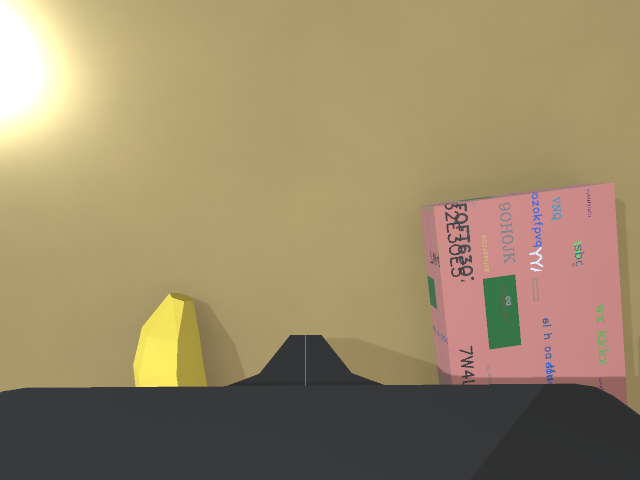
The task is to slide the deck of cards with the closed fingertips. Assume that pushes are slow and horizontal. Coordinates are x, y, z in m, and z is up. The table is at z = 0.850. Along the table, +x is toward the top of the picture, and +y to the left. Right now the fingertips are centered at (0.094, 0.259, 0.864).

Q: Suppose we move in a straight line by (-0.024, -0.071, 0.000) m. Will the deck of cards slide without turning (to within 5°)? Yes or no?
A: No
